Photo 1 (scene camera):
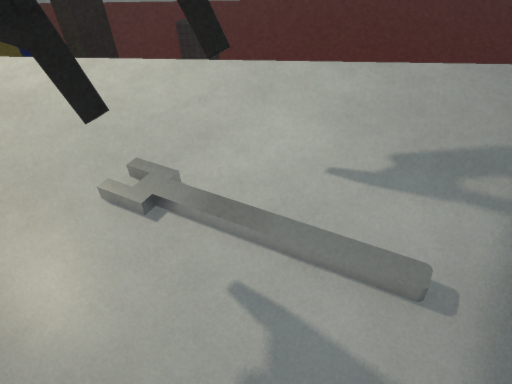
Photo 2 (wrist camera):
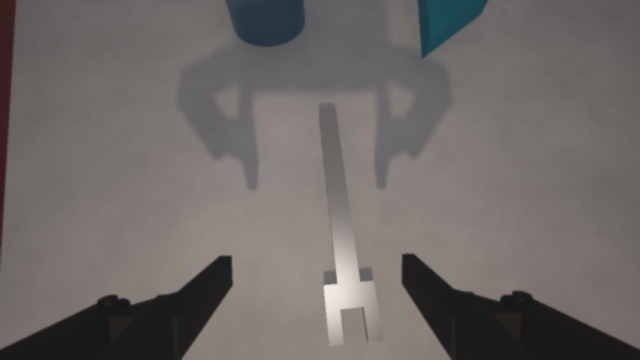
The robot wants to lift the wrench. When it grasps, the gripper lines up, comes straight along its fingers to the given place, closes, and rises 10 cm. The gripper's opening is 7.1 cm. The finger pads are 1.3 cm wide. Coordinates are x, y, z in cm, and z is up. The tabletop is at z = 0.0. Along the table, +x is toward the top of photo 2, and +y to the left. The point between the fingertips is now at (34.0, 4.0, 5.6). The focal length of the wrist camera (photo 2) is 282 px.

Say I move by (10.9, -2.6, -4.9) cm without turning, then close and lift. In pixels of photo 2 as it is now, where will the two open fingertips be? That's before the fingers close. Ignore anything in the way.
(306, 126) and (401, 125)

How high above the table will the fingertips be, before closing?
0.7 cm

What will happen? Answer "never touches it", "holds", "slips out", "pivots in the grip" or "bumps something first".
holds

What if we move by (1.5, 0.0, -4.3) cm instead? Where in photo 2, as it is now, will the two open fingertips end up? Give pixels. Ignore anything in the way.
(257, 253) and (379, 251)

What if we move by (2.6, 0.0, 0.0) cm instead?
(239, 212) and (394, 210)

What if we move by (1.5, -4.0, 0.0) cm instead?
(327, 234) and (488, 232)

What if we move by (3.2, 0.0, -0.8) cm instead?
(245, 205) and (389, 203)
